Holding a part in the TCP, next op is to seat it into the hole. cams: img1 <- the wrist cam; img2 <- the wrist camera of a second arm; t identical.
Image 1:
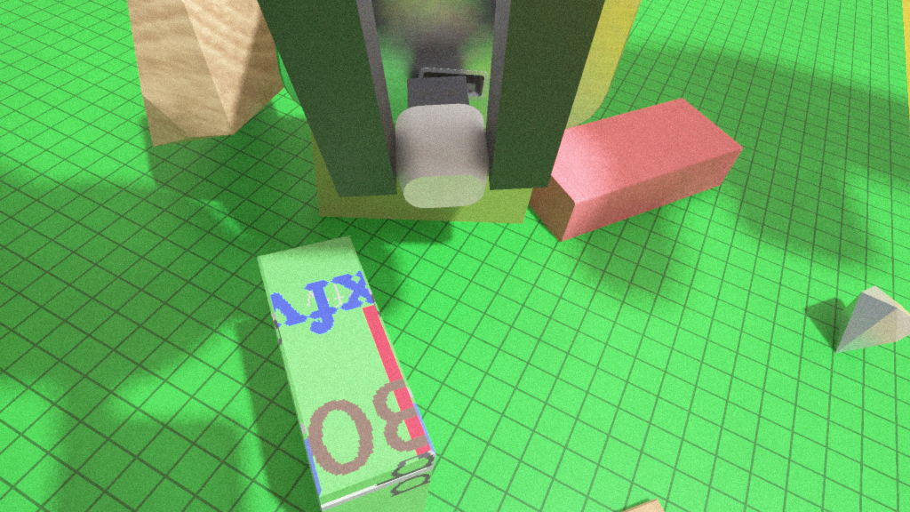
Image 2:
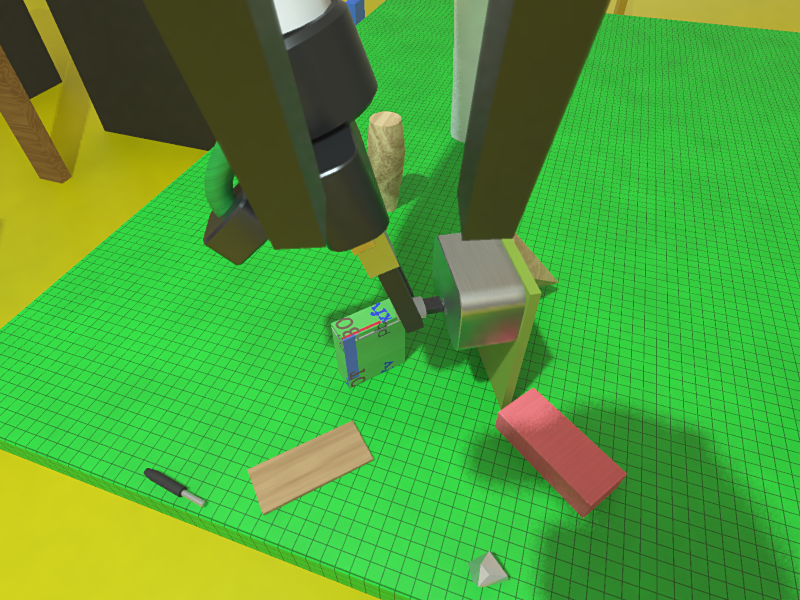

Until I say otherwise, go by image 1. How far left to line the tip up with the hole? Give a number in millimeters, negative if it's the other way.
-3.4
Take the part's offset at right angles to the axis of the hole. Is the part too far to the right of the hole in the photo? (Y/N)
N
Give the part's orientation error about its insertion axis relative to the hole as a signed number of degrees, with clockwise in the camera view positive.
-7°
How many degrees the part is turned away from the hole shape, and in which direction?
7° counterclockwise
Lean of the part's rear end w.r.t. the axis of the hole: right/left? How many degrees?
1° right
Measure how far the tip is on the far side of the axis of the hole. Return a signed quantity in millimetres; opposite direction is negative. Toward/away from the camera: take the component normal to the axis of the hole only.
-0.7
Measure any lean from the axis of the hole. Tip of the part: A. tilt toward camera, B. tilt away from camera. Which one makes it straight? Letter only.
B
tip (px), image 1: (436, 86)
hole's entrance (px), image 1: (453, 84)
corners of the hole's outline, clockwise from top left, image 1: (423, 71), (484, 75), (481, 96), (422, 93)
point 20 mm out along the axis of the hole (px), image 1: (457, 145)
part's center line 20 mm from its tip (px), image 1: (441, 150)
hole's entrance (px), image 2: (444, 307)
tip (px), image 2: (441, 303)
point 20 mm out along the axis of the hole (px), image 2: (414, 311)
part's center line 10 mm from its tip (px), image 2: (426, 306)
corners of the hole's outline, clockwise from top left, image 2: (442, 297), (446, 311), (446, 316), (441, 303)
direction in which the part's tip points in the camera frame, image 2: [0.98, -0.17, 0.12]
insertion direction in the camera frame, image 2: [0.98, -0.14, 0.12]
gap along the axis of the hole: 1.3 mm
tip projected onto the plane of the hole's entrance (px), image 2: (443, 303)
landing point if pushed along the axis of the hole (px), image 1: (436, 82)
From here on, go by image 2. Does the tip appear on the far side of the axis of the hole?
yes
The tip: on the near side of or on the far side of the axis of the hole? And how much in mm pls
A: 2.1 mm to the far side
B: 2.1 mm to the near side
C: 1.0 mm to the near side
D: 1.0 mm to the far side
A
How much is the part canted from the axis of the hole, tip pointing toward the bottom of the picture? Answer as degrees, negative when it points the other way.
-2
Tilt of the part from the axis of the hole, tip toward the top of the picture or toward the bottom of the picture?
up
